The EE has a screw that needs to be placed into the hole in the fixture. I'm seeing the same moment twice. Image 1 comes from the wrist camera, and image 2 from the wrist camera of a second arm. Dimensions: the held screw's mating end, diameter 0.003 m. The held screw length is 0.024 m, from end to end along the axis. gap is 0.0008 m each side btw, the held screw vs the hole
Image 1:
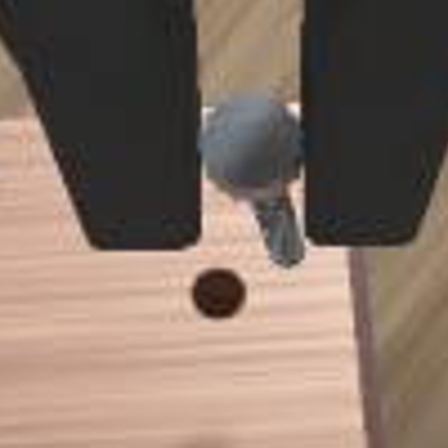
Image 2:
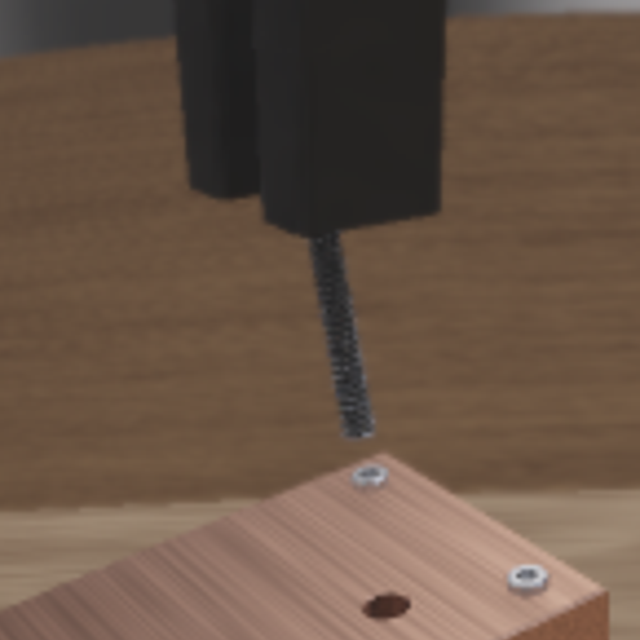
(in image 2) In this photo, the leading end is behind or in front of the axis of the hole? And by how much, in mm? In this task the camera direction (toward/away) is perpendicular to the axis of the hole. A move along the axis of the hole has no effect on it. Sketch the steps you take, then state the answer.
Image 2: leading end at (359, 435), hole at (386, 605)
Image 1: leading end at (287, 250), hole at (218, 293)
Let g be the gap along the axis, d the offset away from image 2's camera, and s the offset to the right in image 2
s ≈ -0.6 mm
In image 2 it looks 14.9 mm out along the axis: 0.84 g + 0.54 d = 14.9
In image 1 it looks 5.2 mm across the axis (right is positive): -0.92 d + 0.39 s = 5.2
Solving: g = 21.5 mm, d = -5.9 mm
Answer: 5.9 mm in front
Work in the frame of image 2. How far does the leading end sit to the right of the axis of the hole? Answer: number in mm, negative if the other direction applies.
-0.6
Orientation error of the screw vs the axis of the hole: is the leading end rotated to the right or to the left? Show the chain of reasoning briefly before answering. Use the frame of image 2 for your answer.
Leading end at (359, 435)
10 mm back along its center line: (339, 325)
If it were straight, that would be at (347, 329)
The difference has a component of 7.6 px to the left
At about 11.95 px/mm, that's 7.6 / 11.95 = 0.6 mm
Its tail end leans asin(0.6 / 10) = 3° that way, so its leading end points to the right
Answer: Right
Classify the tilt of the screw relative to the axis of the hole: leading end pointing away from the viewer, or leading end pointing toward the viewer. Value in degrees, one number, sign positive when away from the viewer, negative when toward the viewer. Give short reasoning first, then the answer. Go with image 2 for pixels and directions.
If it were straight, the screw would be seen about 63° from end-on
It's seen about 71° from end-on
Its tail end leans 71 - 63 = 8° away from the viewer, so its leading end points toward the viewer
Answer: -8
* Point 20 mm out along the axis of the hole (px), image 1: (222, 219)
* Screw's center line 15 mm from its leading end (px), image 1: (265, 185)
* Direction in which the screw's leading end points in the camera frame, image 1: [0.11, 0.38, 0.92]
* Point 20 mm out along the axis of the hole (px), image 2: (364, 420)
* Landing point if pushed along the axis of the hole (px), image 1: (276, 327)
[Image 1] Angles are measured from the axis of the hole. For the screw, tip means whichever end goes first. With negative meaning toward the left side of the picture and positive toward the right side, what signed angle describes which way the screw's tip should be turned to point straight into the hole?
-9°
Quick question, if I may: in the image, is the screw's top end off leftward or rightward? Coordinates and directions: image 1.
It is off 9° leftward.
